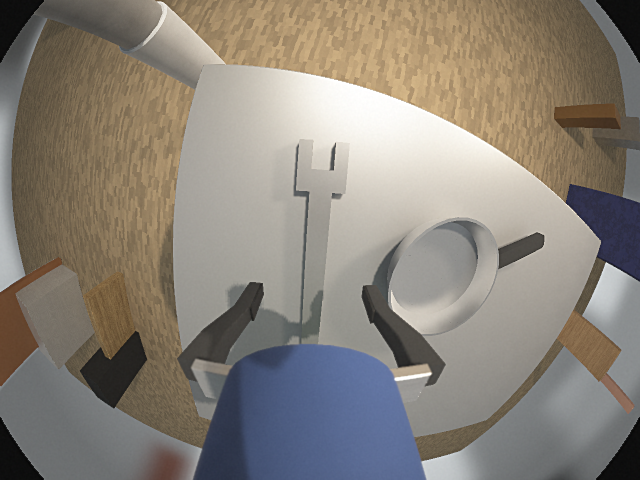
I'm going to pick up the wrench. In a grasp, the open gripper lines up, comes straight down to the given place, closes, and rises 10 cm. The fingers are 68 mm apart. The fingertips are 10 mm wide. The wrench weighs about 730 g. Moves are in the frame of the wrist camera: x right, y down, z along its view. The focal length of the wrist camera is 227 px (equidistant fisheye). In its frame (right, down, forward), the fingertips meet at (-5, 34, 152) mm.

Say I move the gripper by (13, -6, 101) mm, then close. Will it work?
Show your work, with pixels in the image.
Open fingertips: (296, 265) and (357, 266)
Their height above the table: 10 mm
Way in: clear.
The fingers overlap it by 3 mm from their tips.
Width at the pads: 22 mm
Once gripped, the pads press on it head-on.
Weight: about 730 g
Center of mass: (315, 255), 11 mm horizontally from the middle of where it's gripped
The pads can hold that.
Answer: Yes.

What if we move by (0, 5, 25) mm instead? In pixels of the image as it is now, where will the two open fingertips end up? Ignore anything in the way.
(271, 287) and (356, 289)

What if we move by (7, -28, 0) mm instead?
(273, 248) and (373, 250)

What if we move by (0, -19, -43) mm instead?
(241, 268) and (378, 272)

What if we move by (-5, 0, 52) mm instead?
(271, 276) and (345, 278)
